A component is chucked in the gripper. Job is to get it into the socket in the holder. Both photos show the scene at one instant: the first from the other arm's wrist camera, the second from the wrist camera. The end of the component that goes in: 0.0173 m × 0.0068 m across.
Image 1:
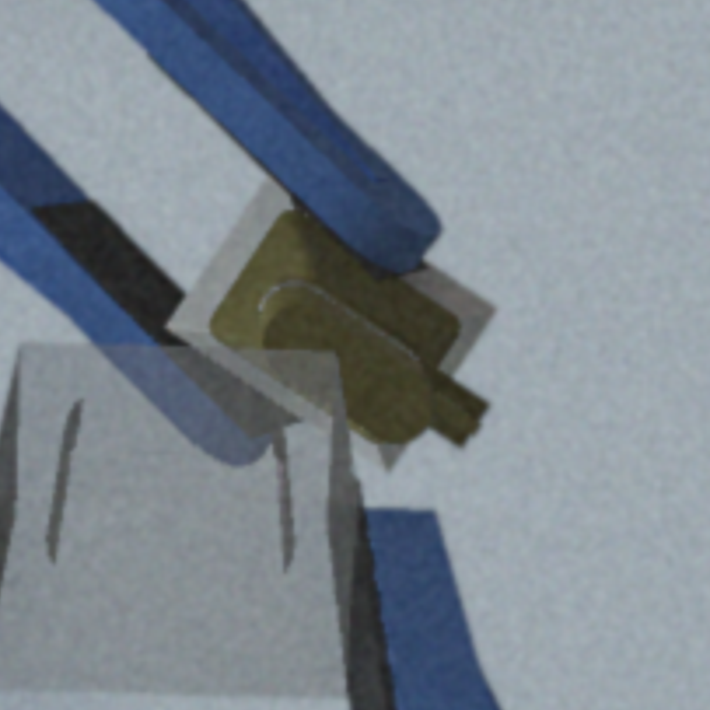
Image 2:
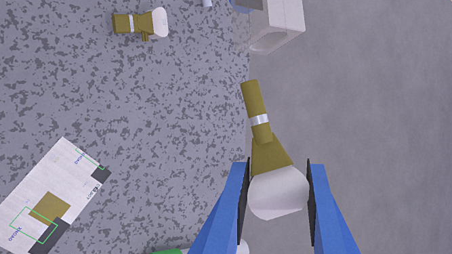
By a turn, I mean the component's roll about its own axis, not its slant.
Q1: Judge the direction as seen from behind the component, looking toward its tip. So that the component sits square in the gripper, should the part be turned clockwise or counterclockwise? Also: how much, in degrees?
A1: 3.4° counterclockwise
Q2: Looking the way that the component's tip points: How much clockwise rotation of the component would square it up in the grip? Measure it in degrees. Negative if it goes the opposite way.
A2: -3.4
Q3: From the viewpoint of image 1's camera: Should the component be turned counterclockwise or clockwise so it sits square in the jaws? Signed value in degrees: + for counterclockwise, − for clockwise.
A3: -3.4
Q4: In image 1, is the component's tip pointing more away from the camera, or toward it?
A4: Toward
